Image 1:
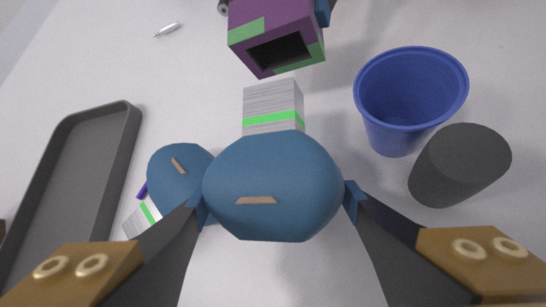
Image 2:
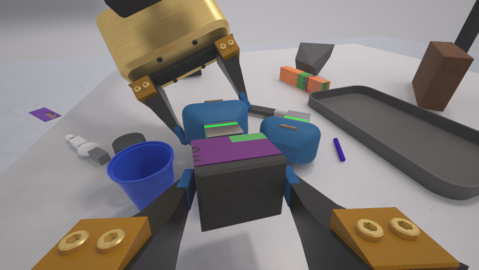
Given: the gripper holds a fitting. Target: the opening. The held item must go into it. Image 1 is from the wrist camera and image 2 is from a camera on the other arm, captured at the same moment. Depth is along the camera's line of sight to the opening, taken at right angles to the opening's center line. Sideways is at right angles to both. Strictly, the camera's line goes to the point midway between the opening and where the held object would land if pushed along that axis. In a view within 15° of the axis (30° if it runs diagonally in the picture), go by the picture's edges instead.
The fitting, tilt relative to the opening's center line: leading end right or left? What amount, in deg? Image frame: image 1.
right, 1°

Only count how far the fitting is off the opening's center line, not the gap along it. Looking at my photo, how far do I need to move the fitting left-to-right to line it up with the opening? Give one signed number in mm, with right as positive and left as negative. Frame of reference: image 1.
+3.2 mm

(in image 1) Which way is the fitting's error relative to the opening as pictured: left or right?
Left

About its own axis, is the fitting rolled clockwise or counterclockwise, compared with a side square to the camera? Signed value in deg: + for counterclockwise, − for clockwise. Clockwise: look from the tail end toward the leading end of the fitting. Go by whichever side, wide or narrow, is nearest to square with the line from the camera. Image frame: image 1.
22

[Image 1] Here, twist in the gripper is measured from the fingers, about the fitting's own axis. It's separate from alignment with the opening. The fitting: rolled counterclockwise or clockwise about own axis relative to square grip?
counterclockwise

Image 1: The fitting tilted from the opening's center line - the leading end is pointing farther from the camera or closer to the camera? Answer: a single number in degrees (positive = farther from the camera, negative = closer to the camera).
-1

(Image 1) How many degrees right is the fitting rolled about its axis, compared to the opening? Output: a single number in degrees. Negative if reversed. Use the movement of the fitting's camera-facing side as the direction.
2

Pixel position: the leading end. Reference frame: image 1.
(274, 89)

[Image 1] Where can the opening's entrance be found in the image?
(279, 54)

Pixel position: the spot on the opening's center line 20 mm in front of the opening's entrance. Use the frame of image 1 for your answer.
(280, 88)

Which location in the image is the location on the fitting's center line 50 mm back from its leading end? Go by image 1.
(274, 191)

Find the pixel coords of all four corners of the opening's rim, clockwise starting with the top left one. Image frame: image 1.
(247, 50), (298, 32), (309, 57), (263, 71)

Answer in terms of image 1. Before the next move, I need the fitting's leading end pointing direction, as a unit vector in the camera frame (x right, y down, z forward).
[-0.01, -0.97, 0.24]

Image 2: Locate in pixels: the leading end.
(226, 145)

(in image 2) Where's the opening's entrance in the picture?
(228, 161)

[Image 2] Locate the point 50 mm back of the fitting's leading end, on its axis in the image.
(216, 122)

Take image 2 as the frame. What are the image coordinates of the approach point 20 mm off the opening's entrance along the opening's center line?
(221, 146)

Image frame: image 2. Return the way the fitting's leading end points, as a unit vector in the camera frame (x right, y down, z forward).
[0.25, 0.38, -0.89]

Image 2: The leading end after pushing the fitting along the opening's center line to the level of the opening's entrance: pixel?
(233, 159)

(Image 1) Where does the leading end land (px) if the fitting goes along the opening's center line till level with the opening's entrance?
(273, 55)

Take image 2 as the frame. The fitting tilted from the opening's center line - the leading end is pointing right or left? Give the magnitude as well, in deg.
left, 1°
